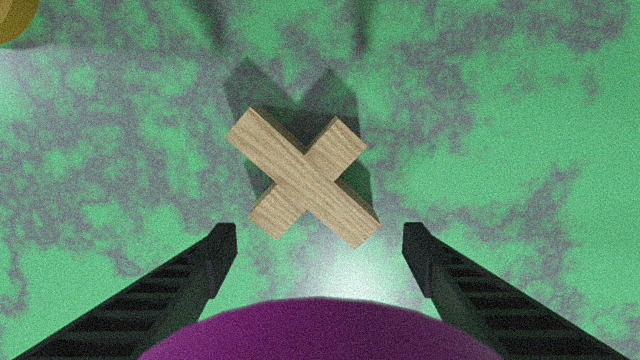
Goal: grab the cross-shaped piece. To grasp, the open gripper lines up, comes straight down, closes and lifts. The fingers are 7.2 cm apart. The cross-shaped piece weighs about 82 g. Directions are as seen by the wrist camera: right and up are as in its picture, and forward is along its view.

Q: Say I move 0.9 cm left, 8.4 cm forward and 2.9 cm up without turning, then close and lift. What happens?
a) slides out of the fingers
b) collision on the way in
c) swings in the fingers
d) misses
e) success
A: e
